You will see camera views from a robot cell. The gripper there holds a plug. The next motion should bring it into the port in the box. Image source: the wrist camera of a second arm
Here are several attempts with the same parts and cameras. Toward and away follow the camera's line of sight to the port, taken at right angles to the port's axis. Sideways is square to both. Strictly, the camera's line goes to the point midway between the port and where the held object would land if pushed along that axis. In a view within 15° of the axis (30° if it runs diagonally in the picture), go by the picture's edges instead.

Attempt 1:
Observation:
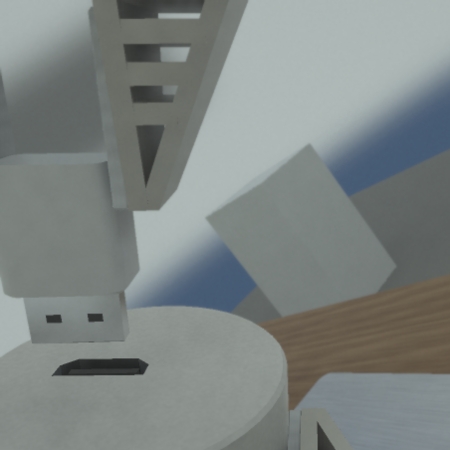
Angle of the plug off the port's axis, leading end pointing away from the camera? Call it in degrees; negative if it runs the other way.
0
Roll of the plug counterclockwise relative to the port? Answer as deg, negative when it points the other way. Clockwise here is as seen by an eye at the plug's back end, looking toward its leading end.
2
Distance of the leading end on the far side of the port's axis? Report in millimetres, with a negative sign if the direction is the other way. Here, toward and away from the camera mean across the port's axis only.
-0.8

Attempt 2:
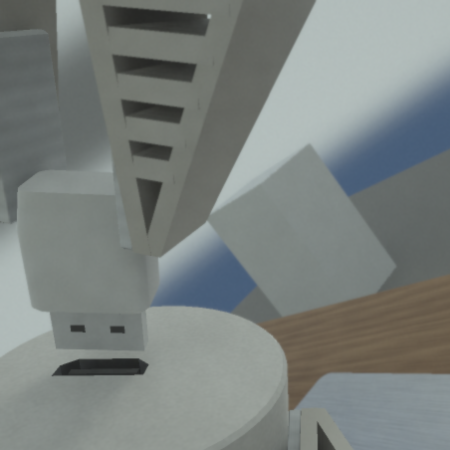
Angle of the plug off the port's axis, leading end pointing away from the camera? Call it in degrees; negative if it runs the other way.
8
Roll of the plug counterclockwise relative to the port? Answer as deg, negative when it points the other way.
2
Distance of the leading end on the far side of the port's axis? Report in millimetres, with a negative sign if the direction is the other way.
1.9

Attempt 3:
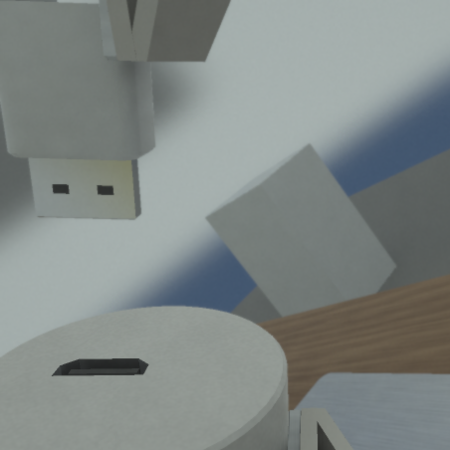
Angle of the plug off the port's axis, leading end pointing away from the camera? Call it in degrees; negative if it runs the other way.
1
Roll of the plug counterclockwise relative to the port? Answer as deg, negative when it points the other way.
0
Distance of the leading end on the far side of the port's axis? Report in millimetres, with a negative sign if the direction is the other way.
-2.8

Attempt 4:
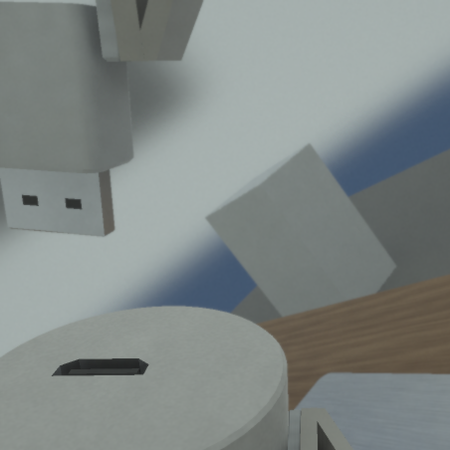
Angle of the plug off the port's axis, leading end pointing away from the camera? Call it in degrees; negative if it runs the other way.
1
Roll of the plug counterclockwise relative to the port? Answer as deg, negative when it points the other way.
-10
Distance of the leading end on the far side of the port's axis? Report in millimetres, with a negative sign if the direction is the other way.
-6.9

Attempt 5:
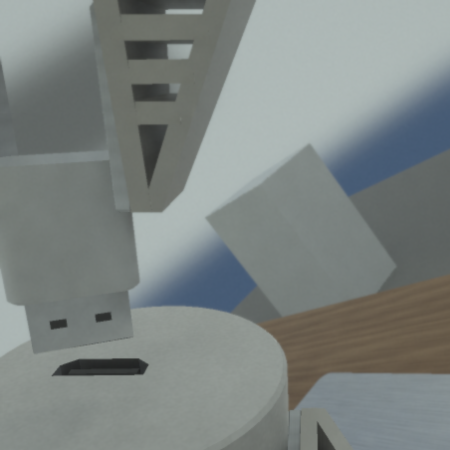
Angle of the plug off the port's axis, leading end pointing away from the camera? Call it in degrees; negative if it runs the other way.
0
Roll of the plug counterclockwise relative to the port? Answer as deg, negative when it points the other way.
21
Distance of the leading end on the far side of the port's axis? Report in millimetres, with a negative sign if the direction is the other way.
-2.7

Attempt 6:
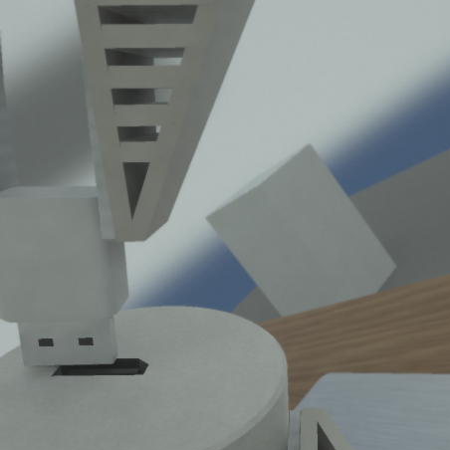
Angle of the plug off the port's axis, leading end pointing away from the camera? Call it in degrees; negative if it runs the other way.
-2
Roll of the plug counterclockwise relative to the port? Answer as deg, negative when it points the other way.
4
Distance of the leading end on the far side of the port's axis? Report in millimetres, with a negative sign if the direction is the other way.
3.2

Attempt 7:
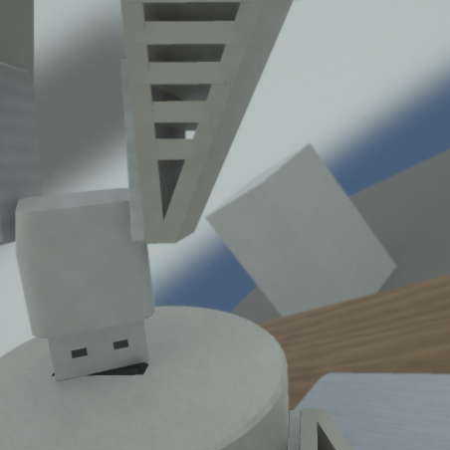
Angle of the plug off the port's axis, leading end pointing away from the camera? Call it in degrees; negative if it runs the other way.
0
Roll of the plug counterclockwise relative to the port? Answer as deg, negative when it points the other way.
24
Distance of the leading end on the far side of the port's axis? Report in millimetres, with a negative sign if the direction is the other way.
0.1

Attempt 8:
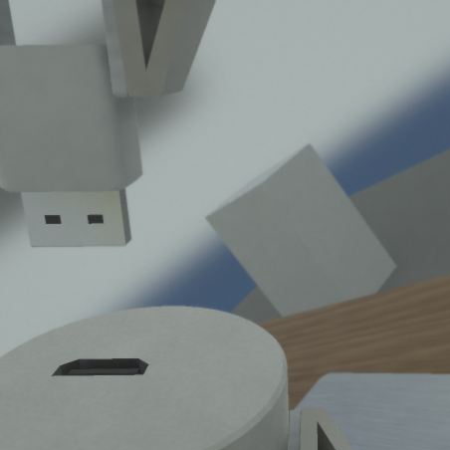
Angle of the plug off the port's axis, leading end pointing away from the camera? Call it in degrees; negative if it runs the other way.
0
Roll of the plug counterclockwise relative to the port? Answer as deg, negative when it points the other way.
0
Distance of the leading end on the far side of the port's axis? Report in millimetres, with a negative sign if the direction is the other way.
0.0
